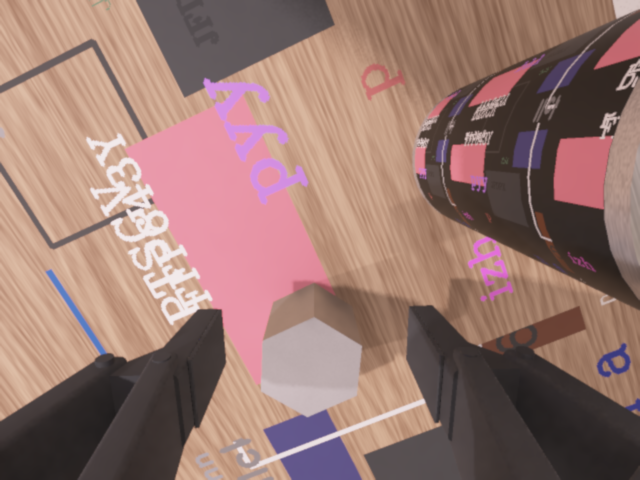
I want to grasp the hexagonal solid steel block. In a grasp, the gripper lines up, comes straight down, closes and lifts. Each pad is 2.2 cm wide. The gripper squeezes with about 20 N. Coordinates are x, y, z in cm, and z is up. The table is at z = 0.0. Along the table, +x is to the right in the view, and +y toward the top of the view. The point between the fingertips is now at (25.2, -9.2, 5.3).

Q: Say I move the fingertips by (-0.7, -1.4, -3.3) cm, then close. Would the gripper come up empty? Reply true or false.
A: false

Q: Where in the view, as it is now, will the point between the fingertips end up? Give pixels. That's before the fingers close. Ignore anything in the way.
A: (301, 327)
